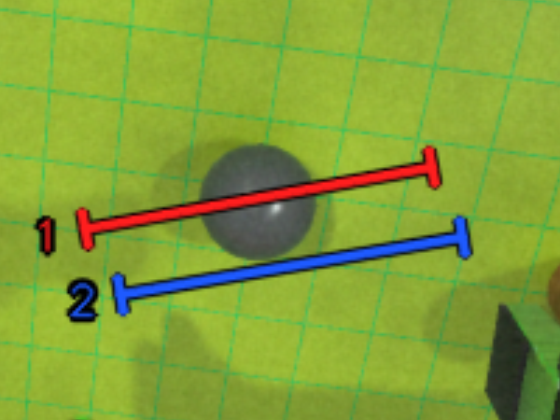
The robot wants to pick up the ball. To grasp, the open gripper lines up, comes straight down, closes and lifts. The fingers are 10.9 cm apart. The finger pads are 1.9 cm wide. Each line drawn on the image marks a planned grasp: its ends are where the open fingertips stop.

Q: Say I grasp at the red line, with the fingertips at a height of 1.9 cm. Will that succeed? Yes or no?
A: Yes
